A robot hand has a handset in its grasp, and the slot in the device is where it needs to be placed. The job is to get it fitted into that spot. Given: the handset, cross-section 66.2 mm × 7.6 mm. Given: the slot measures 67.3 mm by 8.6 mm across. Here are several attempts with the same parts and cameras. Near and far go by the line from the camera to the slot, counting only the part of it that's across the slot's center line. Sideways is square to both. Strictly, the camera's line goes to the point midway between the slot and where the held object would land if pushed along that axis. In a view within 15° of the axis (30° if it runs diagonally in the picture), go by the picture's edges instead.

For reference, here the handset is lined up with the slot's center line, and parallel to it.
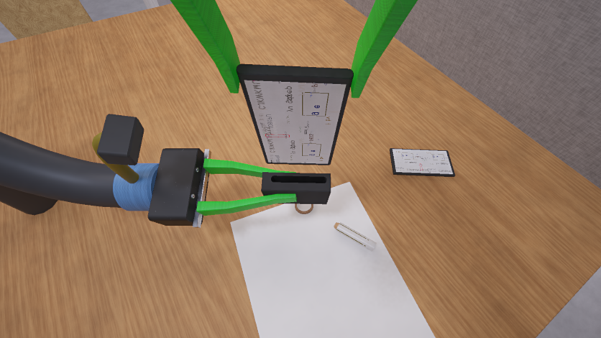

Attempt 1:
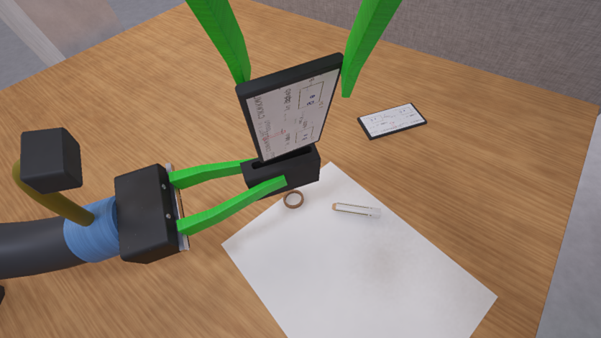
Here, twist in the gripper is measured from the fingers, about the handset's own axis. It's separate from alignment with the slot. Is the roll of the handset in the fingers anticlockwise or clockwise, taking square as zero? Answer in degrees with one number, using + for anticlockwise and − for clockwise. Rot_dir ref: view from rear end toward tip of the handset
24.9

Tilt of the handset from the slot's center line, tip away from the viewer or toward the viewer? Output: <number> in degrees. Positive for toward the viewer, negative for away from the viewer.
-11.2

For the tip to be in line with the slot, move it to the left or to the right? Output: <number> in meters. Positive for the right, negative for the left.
-0.009
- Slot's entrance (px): [282, 157]
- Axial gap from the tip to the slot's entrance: 0.013 m

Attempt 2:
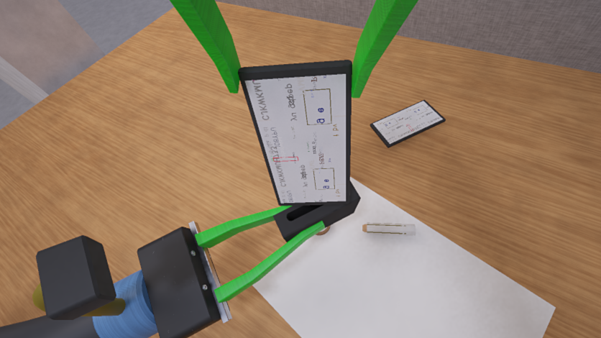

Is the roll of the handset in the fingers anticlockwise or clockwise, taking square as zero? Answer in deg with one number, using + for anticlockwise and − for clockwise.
-2.4

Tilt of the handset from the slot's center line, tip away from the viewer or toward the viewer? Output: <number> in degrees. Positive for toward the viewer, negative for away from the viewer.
21.9

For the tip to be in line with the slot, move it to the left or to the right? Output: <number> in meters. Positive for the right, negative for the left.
0.005
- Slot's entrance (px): [318, 202]

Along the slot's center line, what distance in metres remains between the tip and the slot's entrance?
Can't tell exactly from this far: about 0.000 to 0.025 m. A closer look would settle it.

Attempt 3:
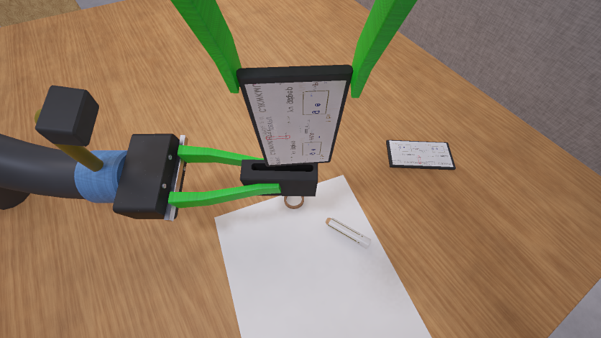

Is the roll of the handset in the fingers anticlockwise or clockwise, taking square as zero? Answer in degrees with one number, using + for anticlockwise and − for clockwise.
5.7

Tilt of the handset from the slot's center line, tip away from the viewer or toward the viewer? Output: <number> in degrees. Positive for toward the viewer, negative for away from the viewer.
0.0

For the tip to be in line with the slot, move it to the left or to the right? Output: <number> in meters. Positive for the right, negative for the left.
-0.017
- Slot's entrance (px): [282, 167]

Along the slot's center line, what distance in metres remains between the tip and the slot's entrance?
Can't tell exactly from this far: about 0.007 to 0.037 m. A closer look would settle it.

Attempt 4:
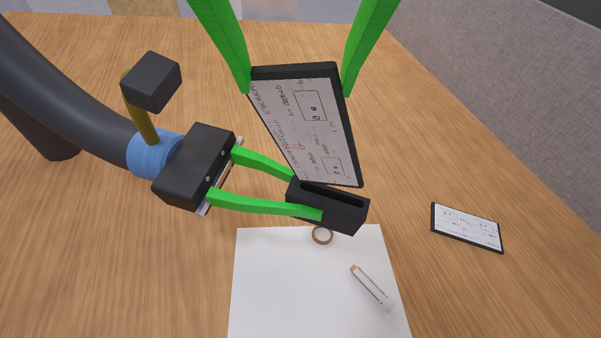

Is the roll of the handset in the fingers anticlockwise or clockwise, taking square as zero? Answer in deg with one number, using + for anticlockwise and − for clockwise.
-17.1

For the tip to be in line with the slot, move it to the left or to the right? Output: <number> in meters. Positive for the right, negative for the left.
0.006
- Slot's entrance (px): [332, 194]
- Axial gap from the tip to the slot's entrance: 0.015 m

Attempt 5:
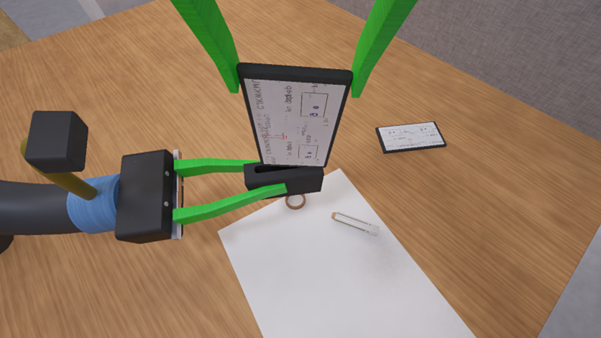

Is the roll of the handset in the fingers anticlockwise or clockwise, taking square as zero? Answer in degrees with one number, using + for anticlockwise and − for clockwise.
0.0

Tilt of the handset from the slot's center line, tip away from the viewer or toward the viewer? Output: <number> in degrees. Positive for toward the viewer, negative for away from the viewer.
0.1

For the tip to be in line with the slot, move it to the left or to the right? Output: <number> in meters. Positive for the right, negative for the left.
-0.008
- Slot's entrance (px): [286, 165]

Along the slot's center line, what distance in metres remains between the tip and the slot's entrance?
Can't tell exactly from this far: about 0.001 to 0.030 m. A closer look would settle it.

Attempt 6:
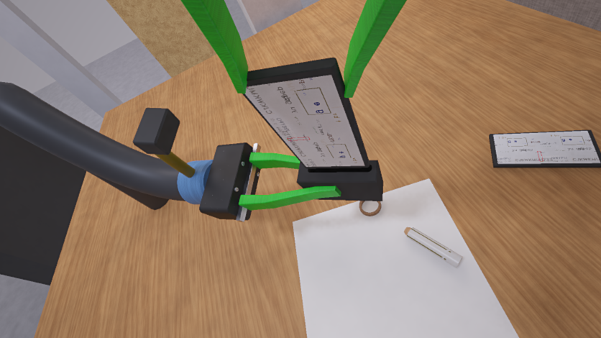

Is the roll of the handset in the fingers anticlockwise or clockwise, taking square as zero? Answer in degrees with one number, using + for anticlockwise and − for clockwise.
-7.8

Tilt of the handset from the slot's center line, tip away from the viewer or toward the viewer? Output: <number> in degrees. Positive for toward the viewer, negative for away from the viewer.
0.0

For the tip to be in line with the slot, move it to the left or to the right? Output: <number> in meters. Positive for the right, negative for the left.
0.000
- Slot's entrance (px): [338, 168]
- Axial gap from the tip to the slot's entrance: 0.009 m

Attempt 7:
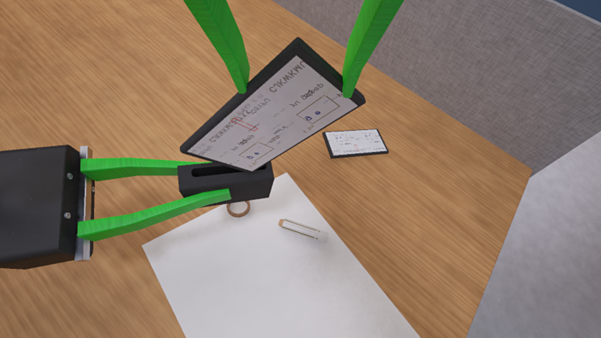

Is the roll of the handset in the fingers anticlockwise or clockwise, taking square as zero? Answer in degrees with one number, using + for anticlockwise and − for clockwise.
11.4

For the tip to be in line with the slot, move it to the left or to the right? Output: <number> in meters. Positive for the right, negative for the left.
0.008
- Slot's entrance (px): [230, 168]
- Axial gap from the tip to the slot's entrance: 0.022 m
